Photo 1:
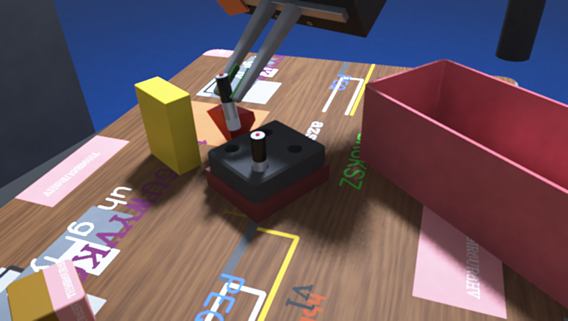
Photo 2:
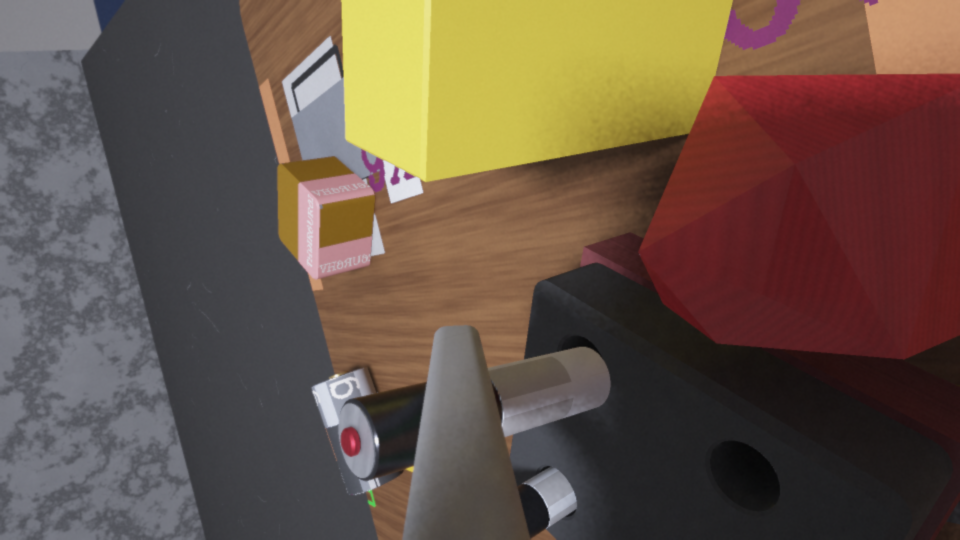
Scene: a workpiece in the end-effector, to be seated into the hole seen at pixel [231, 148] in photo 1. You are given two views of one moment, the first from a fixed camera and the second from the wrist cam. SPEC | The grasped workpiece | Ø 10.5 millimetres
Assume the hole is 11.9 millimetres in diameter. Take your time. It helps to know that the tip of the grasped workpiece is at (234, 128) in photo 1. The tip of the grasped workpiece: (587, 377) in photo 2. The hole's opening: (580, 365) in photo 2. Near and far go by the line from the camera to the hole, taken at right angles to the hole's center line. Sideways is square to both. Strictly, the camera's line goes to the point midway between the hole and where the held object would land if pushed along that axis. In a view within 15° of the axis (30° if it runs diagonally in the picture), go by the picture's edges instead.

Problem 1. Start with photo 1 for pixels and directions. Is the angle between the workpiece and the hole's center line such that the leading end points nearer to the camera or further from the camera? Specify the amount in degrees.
6.4° nearer

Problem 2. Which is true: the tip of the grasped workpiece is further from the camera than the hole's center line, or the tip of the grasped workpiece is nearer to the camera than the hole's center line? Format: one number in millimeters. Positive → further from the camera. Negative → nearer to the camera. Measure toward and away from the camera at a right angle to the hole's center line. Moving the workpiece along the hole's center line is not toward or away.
+12.2

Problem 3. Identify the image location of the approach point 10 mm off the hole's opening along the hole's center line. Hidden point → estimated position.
(230, 137)

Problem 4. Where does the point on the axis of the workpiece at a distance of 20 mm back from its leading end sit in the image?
(228, 105)

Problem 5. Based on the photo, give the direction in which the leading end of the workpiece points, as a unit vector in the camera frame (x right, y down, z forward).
[0.17, 0.86, 0.48]

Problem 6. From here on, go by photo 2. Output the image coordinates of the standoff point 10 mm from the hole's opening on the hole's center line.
(544, 382)

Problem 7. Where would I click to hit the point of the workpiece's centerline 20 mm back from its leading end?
(498, 401)

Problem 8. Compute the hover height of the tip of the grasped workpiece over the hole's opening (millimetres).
10.8

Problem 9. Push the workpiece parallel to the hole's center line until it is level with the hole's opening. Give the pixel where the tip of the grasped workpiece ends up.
(628, 357)

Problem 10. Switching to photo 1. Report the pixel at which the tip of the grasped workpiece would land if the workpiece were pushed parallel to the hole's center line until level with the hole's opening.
(235, 139)

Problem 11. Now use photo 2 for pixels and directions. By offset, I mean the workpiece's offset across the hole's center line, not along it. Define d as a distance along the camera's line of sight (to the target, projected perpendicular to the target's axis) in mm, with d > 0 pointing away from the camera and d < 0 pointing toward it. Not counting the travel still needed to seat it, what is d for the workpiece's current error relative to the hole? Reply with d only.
-12.6

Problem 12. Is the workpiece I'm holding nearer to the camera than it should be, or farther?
It's nearer than it should be.
